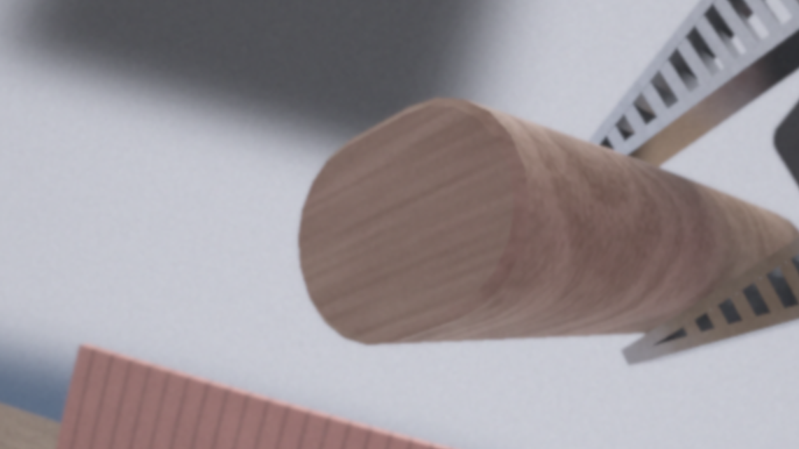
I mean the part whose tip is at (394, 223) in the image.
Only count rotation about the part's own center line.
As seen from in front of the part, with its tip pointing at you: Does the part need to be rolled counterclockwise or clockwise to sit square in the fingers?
Counterclockwise
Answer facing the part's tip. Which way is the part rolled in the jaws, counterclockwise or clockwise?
Clockwise
